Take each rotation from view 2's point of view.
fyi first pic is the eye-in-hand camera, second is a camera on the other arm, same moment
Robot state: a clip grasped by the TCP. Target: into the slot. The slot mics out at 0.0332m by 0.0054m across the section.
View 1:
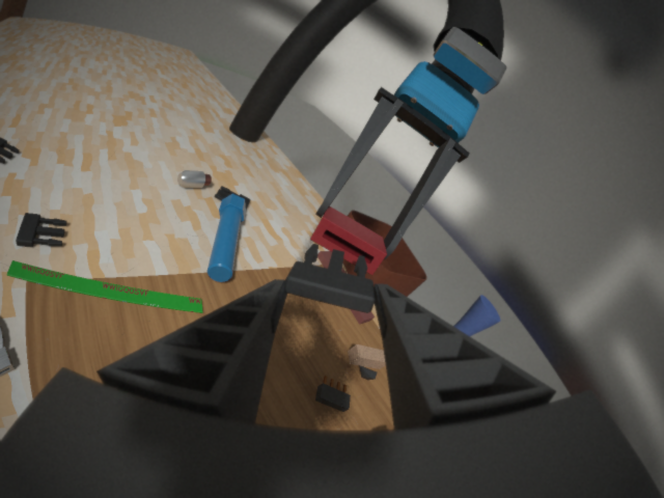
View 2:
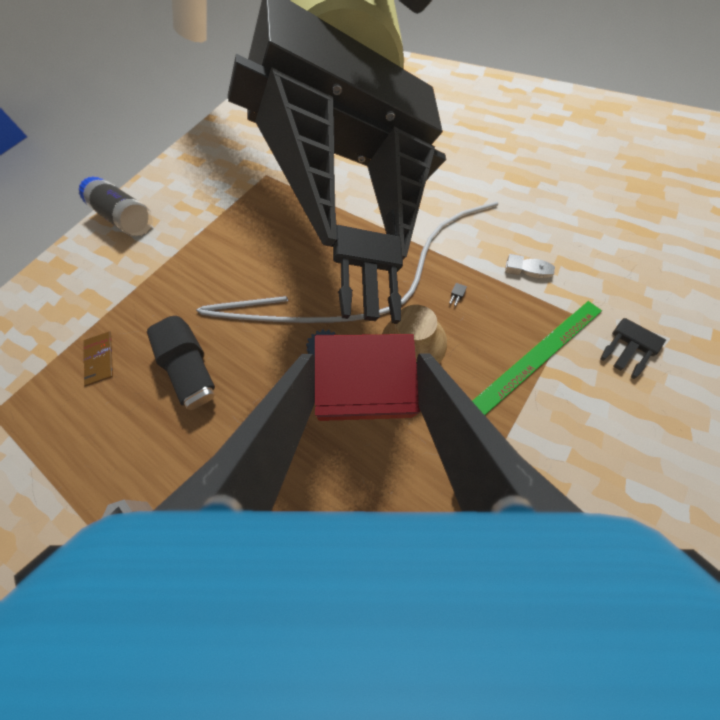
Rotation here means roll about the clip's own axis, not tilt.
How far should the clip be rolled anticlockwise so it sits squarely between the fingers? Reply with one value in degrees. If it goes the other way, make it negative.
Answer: -11
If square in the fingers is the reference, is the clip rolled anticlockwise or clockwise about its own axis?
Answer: Anticlockwise
